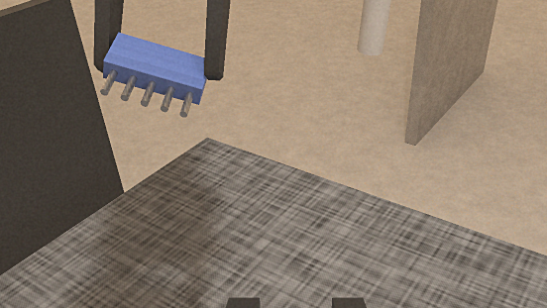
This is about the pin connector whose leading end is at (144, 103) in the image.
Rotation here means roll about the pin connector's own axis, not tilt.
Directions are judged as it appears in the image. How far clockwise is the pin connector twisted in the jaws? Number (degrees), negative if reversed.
16.1
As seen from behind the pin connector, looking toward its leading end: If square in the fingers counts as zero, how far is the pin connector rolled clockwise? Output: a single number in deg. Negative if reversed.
-16.1
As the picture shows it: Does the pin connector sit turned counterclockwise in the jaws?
no
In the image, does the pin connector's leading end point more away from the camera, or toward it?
toward
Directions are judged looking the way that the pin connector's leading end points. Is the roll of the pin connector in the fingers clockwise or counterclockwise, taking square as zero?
counterclockwise
